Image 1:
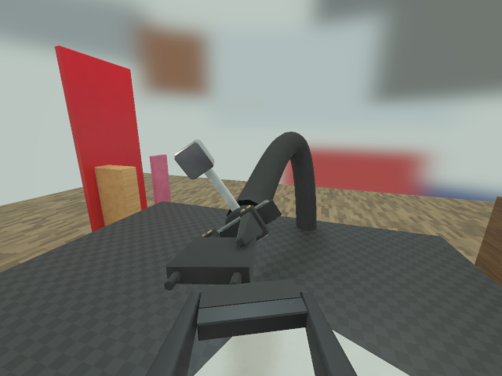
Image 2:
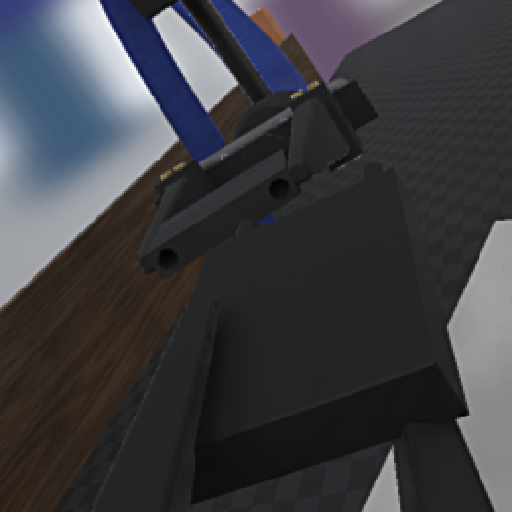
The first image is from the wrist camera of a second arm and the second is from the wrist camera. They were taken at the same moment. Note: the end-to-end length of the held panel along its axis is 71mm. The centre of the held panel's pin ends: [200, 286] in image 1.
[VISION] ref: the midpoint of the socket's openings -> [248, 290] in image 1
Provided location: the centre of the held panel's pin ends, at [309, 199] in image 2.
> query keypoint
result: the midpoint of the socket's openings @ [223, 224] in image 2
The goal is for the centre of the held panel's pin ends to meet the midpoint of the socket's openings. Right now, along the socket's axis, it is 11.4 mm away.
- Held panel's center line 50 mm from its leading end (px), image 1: [220, 253]
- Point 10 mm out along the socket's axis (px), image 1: [246, 278]
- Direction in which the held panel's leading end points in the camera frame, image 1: [-0.11, 0.12, -0.99]
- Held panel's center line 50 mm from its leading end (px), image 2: [301, 339]
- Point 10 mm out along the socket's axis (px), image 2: [220, 237]
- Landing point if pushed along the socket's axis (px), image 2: [306, 186]
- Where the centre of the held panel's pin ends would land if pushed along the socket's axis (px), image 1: [198, 301]

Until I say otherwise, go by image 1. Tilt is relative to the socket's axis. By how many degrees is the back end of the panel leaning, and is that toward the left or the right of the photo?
13°, toward the right.

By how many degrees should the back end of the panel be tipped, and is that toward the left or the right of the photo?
13°, toward the left.

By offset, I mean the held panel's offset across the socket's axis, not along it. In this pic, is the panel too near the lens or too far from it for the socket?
Too far

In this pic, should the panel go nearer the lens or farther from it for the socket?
Nearer

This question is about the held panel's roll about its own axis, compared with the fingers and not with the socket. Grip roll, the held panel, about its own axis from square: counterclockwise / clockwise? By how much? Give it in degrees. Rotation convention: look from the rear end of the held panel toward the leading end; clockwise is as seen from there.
Counterclockwise, 30°

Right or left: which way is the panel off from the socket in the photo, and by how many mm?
Left, 29.2 mm

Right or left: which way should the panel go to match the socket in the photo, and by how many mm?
Right, 29.2 mm

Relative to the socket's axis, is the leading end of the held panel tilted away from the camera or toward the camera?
Toward

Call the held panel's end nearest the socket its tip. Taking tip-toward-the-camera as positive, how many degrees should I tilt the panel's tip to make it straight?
-8 degrees

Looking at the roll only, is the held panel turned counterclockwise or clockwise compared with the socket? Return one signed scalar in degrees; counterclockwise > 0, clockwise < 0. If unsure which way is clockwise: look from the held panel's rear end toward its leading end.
-2

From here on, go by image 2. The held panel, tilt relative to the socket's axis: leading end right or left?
Right

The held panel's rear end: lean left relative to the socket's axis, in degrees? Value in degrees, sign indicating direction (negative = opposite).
6
